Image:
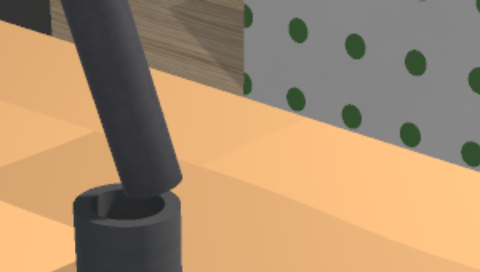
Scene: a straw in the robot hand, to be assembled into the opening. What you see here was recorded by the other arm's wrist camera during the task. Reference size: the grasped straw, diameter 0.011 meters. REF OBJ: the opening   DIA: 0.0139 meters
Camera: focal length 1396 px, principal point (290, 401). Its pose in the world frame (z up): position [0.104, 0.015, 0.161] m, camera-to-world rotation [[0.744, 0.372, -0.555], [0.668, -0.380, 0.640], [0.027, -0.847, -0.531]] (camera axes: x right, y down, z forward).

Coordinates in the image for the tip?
(153, 184)
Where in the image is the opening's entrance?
(127, 204)
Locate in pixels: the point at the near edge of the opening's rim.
(127, 220)
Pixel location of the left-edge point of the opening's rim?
(88, 204)
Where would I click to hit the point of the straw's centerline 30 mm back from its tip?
(102, 26)
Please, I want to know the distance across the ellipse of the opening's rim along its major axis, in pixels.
76 px
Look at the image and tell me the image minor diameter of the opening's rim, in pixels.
31 px
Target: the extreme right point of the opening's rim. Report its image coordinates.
(165, 203)
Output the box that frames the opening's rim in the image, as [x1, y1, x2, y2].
[88, 188, 165, 220]
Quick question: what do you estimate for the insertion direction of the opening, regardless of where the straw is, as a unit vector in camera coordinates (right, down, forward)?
[-0.03, 0.85, 0.53]
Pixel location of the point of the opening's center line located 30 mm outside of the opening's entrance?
(120, 42)
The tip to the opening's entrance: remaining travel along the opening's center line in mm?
3 mm
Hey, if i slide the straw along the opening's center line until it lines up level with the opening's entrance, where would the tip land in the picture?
(154, 201)
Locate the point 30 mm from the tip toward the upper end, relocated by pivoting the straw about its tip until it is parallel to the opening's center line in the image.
(149, 21)
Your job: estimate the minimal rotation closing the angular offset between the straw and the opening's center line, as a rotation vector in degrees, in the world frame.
[-10, 11, 0]
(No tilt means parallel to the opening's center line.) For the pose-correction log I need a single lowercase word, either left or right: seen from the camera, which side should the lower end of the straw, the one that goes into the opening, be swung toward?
left
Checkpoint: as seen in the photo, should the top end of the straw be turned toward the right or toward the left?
right
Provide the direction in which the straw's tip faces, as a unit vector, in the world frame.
[0.19, 0.18, -0.96]
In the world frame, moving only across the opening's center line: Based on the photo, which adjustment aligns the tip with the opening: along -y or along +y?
-y
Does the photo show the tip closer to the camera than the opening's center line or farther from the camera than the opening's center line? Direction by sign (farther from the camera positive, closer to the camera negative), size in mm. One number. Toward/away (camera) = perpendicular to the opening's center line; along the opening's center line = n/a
1
